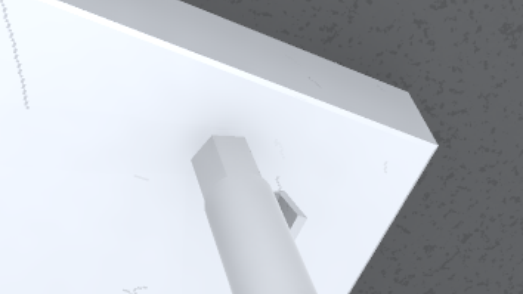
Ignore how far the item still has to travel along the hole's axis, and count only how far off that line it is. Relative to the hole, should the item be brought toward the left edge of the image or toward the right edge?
It should be brought toward the right edge.
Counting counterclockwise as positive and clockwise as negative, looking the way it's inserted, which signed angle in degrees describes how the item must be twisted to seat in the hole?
15°
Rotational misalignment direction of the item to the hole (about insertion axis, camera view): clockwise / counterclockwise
clockwise
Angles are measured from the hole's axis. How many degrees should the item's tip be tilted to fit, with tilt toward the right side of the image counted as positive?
5°
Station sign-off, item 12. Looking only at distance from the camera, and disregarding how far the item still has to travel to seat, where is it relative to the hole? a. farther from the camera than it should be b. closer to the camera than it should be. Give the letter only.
b
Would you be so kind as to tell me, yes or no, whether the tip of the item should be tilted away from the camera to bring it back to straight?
Yes
